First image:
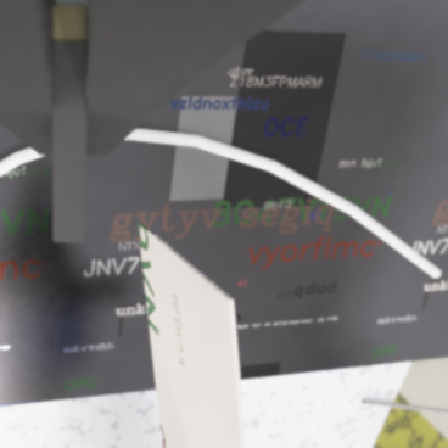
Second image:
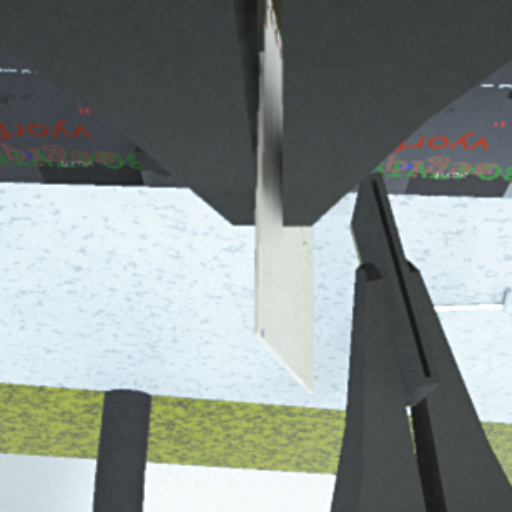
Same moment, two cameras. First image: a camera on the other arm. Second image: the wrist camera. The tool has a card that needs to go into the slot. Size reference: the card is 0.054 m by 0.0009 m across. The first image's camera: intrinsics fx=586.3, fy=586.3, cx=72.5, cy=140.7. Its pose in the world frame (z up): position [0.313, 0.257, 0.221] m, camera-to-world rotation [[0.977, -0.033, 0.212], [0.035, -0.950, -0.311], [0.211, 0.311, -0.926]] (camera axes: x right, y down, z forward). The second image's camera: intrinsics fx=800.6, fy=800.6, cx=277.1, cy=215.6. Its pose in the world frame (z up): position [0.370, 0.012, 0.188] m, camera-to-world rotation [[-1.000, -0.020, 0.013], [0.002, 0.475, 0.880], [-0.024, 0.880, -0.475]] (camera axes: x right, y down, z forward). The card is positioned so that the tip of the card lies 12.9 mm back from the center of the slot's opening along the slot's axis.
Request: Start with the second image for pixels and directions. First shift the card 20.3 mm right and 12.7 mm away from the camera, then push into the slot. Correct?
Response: Not yet. Tilt the card's tail end 6 degrees right and 5 degrees away from the camera, pivoting on its leading end. Turn it 13 degrees counterclockwise, as seen from its tail end. Then make that move, and push it straight in.
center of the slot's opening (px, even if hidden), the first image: [72, 197]
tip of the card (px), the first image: [176, 253]
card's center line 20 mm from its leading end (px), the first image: [184, 334]
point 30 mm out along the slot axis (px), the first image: [71, 319]
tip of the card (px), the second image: [312, 281]
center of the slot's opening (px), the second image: [399, 274]
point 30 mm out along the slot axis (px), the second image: [417, 236]
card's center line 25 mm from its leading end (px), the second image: [302, 254]
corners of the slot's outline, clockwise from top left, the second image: [371, 183], [376, 182], [430, 373], [424, 374]
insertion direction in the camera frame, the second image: [0.01, 0.35, 0.94]
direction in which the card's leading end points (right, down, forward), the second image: [0.13, 0.30, 0.94]
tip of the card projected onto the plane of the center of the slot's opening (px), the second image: [310, 294]
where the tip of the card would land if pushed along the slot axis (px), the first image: [178, 198]
